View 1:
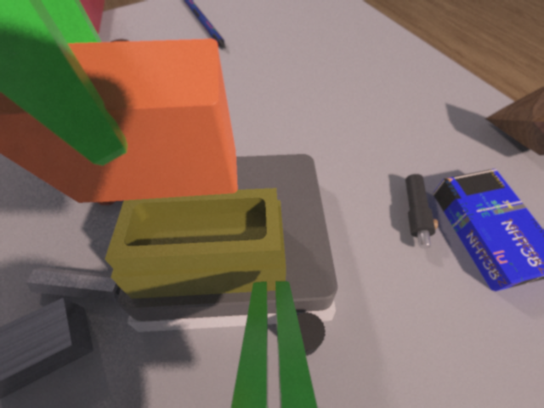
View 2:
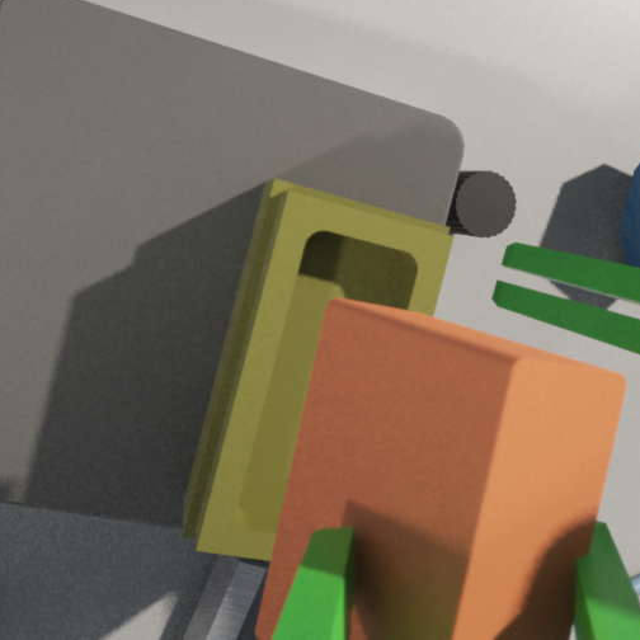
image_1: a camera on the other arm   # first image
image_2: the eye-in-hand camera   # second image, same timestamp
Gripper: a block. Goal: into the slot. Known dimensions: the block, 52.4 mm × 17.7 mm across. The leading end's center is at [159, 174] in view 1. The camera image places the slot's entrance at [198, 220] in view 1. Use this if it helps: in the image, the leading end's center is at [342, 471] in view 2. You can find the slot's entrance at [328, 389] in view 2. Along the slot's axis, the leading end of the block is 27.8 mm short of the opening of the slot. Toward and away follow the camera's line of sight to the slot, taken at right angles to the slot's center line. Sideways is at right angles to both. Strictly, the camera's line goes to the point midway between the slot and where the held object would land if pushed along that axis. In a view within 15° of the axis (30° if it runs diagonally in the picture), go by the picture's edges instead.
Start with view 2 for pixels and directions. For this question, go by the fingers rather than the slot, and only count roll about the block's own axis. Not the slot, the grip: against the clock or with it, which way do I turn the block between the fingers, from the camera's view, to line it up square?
against
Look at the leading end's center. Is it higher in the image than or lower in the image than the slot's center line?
Lower
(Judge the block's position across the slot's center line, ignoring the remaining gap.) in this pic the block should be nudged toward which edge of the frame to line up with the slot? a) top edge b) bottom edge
a
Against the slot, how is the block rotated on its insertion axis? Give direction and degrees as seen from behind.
Anticlockwise 2°
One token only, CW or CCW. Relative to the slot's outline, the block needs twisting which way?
CW
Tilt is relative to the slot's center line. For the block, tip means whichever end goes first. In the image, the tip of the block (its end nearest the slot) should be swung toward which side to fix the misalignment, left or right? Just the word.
right
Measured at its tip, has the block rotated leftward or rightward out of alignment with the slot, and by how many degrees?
Leftward, 17°
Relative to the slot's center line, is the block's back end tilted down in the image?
Yes
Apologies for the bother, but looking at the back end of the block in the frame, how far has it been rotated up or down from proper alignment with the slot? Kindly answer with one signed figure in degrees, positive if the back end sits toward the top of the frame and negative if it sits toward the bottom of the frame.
-3°
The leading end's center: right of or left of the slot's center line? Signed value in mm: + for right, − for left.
-2
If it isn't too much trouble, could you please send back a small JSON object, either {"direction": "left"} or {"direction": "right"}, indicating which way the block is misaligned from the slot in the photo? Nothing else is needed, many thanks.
{"direction": "left"}
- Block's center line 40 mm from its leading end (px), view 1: [100, 92]
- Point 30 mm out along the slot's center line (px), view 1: [179, 168]
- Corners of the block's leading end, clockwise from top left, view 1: [83, 155], [235, 147], [237, 193], [75, 203]
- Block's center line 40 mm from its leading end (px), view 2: [496, 574]
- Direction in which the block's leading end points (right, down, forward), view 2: [-0.57, -0.14, 0.81]
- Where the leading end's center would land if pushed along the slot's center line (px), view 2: [318, 428]
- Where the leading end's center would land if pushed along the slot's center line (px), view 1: [179, 221]
